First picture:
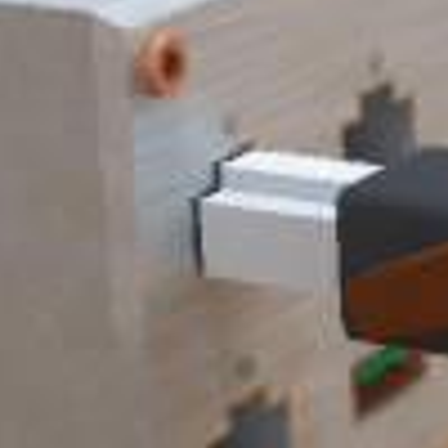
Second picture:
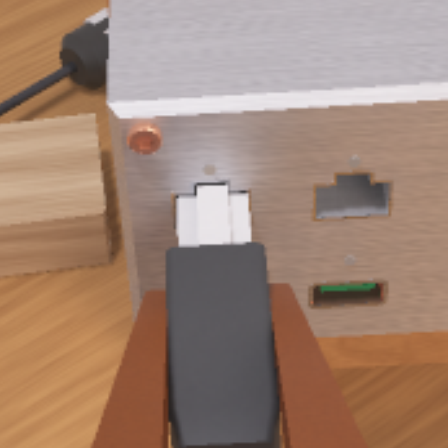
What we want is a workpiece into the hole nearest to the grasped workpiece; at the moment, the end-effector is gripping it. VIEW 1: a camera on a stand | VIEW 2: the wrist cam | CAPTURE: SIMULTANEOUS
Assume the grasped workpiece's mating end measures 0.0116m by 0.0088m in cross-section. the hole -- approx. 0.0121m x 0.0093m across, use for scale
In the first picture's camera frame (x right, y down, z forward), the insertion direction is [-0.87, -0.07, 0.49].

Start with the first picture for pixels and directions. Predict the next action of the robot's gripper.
It's lined up and straight, so slide it straight in.
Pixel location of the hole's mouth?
(235, 217)
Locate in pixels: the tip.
(238, 218)
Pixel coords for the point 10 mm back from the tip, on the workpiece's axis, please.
(335, 232)
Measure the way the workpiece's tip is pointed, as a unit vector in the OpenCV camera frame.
[-0.87, -0.07, 0.49]
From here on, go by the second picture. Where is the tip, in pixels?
(213, 209)
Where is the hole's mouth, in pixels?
(211, 208)
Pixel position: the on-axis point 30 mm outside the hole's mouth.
(219, 340)
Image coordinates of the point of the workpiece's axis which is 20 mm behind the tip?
(217, 294)
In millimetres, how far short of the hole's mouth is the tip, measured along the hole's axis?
0.2 mm
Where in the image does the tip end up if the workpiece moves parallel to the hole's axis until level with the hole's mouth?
(213, 209)
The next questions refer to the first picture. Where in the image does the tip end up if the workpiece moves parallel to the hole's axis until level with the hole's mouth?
(237, 218)
